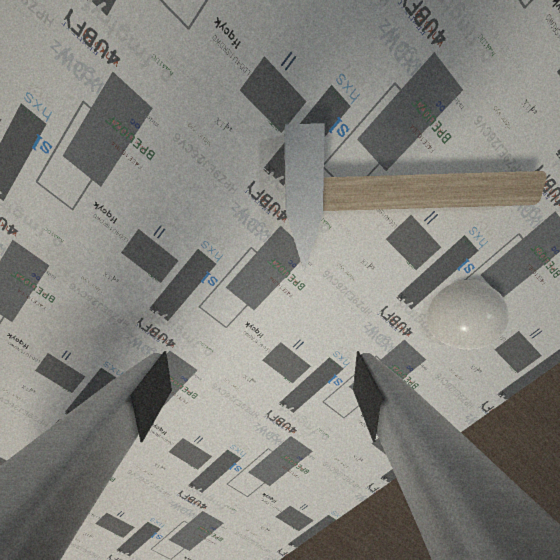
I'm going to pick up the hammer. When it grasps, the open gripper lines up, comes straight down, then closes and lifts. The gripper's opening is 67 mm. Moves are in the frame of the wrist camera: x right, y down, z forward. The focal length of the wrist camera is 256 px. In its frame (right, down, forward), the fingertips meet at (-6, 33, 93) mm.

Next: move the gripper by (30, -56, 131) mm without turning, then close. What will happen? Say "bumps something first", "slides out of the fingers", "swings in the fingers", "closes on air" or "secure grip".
swings in the fingers
